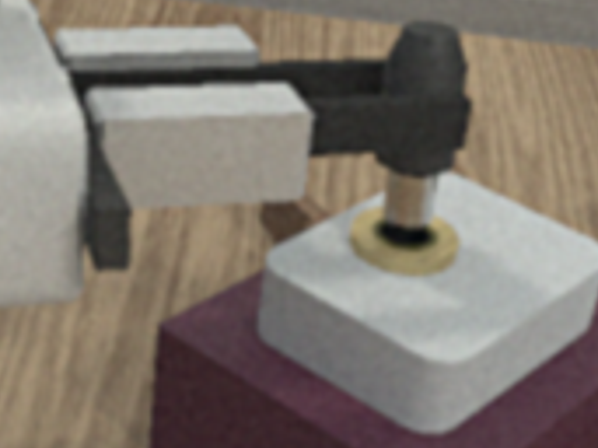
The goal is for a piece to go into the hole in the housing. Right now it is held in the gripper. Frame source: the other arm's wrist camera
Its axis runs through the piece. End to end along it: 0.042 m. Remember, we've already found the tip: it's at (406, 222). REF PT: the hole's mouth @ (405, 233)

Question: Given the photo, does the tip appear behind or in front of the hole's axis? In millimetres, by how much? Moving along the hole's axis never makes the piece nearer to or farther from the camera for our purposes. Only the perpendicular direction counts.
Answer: in front, 1.2 mm
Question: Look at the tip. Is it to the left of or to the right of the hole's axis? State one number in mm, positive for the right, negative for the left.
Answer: -0.2
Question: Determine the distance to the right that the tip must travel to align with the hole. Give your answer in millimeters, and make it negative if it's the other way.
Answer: 0.2
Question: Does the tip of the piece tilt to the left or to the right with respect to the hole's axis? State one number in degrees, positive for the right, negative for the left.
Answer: 4
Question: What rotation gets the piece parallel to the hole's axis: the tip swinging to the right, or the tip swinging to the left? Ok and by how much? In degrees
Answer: left, 4°
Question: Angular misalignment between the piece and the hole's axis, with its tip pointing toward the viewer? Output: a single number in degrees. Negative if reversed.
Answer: 7
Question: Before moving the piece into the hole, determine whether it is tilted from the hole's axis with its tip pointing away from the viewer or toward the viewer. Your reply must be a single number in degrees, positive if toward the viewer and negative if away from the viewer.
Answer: 7
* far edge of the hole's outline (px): (407, 220)
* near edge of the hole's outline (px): (402, 246)
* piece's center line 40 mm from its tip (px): (429, 39)
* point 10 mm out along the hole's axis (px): (413, 193)
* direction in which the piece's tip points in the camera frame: [-0.06, 0.87, 0.48]
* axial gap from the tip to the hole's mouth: 3.4 mm
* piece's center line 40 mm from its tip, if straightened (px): (440, 49)
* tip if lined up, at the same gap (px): (407, 220)
